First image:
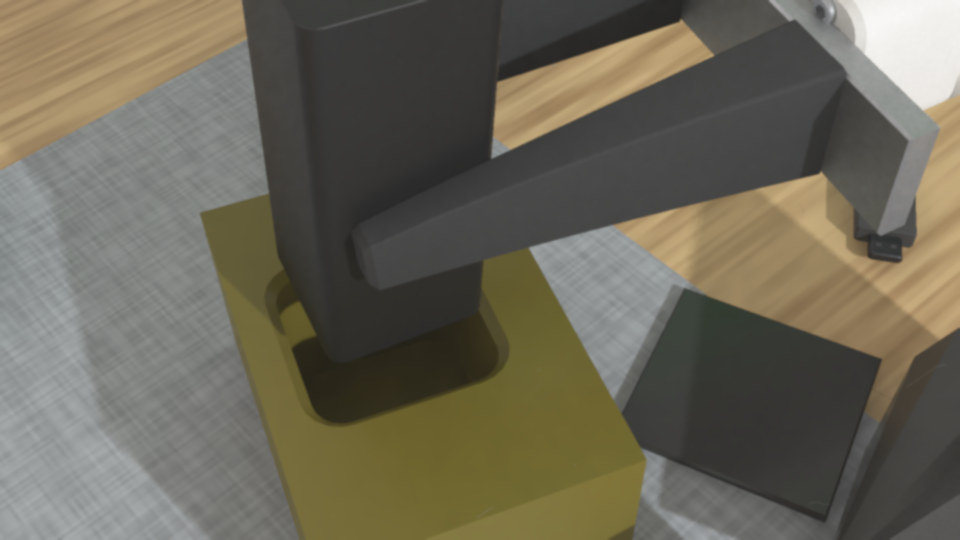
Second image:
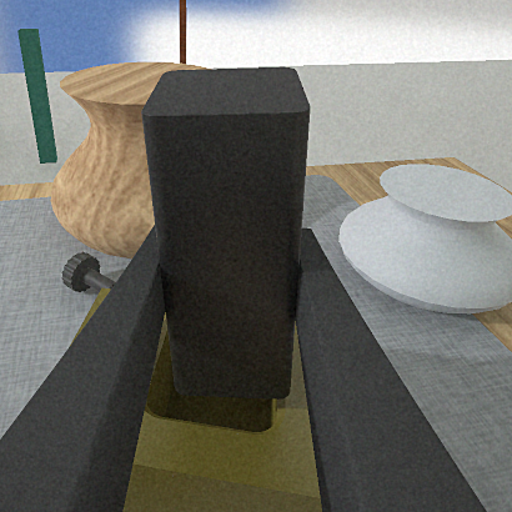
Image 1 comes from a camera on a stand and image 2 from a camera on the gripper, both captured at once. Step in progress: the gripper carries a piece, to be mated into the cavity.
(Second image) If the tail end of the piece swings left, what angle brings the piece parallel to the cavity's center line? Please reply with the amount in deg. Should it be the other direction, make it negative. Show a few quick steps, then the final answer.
Tip at (232, 350)
50 mm back along its center line: (229, 203)
If it were straight, that would be at (241, 199)
The difference has a component of 12.4 px left
At about 4.21 px/mm, that's 12.4 / 4.21 = 2.9 mm
Its tail end leans asin(2.9 / 50) = 3° that way, so its tip points right
=> -3
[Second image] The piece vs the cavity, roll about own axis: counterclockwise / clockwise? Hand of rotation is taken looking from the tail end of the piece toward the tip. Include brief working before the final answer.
Across its tip, its midline runs from (180, 348) to (286, 351)
Matched to the cavity, that would run from (180, 344) to (286, 355)
So it's rolled about 5° counterclockwise
=> counterclockwise
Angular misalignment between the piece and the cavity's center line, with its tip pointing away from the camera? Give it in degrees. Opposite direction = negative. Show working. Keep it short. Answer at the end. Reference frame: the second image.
Tip at (232, 350)
50 mm back along its center line: (229, 203)
If it were straight, that would be at (241, 199)
The difference has a component of 3.6 px towards the camera
At about 2.05 px/mm, that's 3.6 / 2.05 = 1.8 mm
Its tail end leans asin(1.8 / 50) = 2° that way, so its tip points away from the camera
=> 2
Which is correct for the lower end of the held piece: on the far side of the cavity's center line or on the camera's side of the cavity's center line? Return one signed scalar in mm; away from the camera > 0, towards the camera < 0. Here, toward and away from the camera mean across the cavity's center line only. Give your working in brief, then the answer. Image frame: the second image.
The second image: tip at (232, 350), cavity at (216, 364)
The first image: tip at (377, 277), cavity at (384, 321)
Let g be the gap along the axis, d the offset away from the second image's camera, and s the offset to the right in the second image
s ≈ 4.5 mm
In the second image it looks 4.1 mm out along the axis: 0.66 g + 0.75 d - 0.02 s = 4.1
In the first image it looks -0.3 mm across the axis (right is positive): -0.95 d - 0.31 s = -0.3
Solving: g = 7.7 mm, d = -1.2 mm
=> -1.2
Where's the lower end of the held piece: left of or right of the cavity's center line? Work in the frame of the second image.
right
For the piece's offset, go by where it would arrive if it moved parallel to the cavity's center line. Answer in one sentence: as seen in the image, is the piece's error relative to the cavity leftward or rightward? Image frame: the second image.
Its error is rightward.
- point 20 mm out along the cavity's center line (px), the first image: (376, 253)
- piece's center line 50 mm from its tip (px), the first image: (370, 84)
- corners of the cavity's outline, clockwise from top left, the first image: (267, 280), (441, 228), (509, 364), (319, 426)
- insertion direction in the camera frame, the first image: [0.01, 0.65, 0.76]
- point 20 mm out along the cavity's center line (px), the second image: (218, 314)
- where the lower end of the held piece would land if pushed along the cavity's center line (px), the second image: (231, 368)
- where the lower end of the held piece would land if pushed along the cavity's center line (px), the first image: (380, 302)
